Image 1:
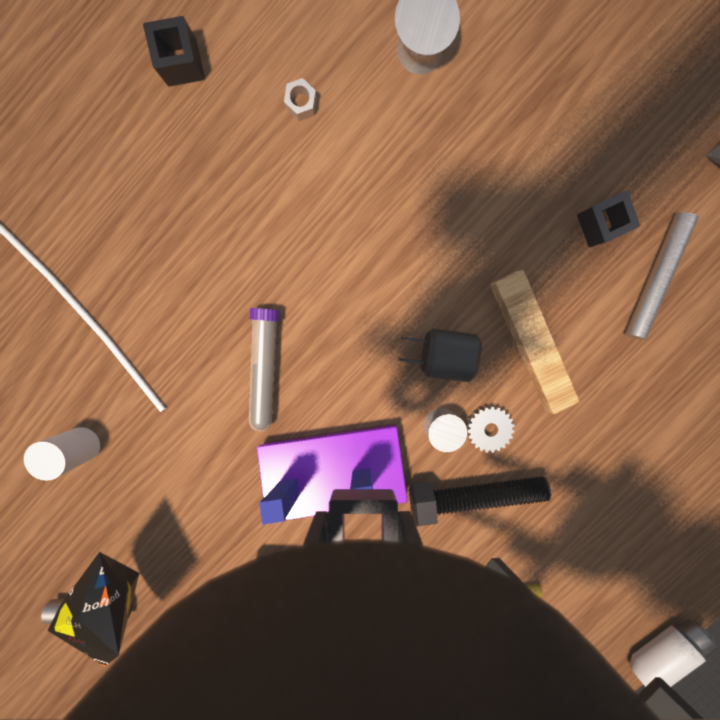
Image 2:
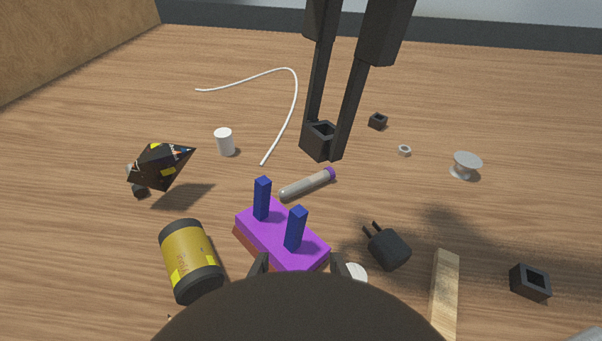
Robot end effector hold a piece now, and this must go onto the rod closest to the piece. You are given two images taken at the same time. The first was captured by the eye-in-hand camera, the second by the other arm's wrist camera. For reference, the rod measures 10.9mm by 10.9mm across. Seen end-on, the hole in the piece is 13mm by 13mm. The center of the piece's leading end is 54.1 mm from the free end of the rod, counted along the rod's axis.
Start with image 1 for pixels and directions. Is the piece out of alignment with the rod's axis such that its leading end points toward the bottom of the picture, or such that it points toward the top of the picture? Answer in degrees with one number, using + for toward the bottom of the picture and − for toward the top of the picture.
2
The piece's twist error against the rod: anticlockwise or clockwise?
The twist error is clockwise.
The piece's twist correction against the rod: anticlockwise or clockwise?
The twist correction is anticlockwise.
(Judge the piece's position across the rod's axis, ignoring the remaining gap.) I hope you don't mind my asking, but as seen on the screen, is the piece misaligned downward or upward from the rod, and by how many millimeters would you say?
Upward, 7.0 mm
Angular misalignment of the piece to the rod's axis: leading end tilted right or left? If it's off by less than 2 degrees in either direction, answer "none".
none
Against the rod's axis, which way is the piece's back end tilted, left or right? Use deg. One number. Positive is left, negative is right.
0
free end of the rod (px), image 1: (362, 498)
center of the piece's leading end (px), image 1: (363, 520)
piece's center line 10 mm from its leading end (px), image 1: (363, 529)
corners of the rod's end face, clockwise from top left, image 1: (349, 489), (371, 486), (375, 508), (352, 511)
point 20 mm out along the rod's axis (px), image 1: (362, 511)
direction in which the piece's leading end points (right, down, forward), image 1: [-0.01, 0.06, 1.00]
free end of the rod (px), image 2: (299, 210)
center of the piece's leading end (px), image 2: (319, 151)
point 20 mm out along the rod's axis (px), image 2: (303, 191)
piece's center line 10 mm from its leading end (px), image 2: (323, 138)
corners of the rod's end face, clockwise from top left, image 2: (289, 209), (299, 203), (308, 211), (299, 218)
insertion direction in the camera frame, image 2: [-0.15, 0.78, 0.60]
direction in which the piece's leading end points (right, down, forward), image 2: [-0.19, 0.79, 0.58]
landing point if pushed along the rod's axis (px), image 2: (306, 207)
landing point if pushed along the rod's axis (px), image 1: (363, 484)
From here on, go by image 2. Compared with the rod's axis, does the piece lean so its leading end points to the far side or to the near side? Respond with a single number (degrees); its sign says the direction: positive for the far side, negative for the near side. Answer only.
-1
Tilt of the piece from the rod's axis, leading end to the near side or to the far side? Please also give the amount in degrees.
near side, 1 degree
